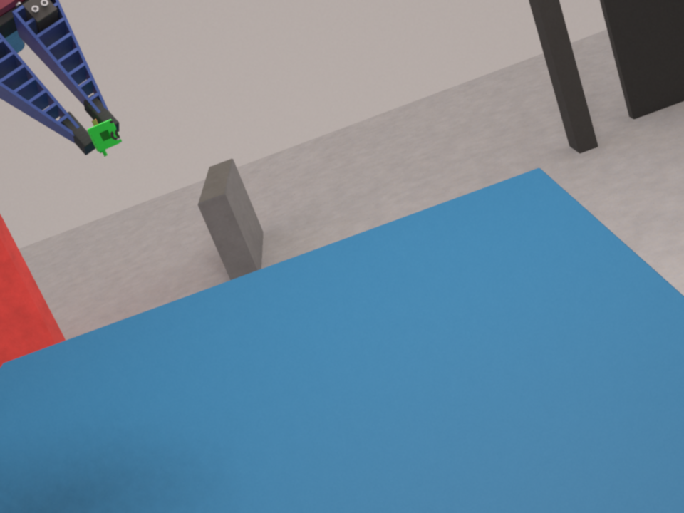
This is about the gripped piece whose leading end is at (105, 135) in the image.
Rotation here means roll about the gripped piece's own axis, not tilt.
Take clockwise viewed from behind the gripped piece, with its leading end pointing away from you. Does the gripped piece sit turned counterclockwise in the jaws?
Yes
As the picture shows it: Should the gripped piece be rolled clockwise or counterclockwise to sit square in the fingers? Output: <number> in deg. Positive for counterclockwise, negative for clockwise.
12
